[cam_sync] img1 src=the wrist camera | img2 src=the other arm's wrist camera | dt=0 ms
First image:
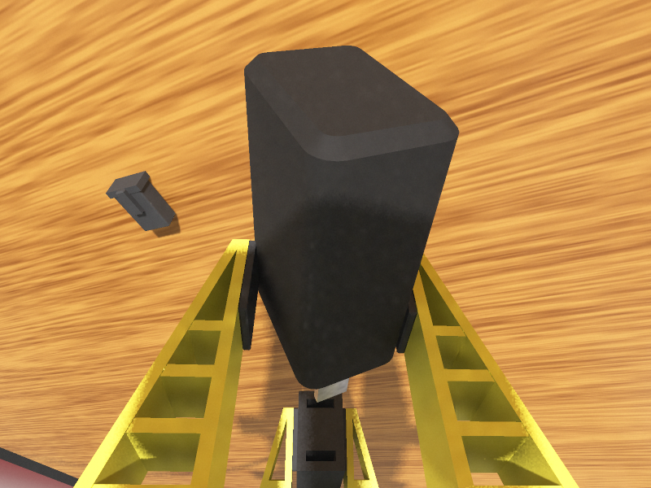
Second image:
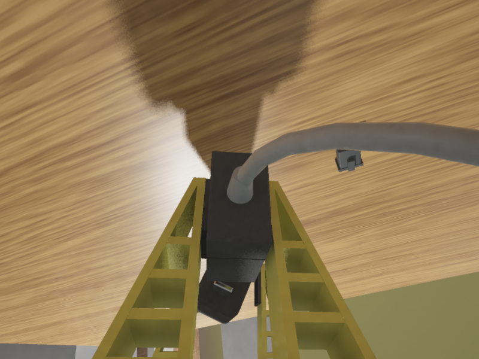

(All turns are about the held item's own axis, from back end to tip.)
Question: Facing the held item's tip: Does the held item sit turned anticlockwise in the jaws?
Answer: no
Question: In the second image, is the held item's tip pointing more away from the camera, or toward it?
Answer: toward
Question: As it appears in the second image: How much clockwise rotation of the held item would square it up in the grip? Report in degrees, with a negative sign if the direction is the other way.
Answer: -23
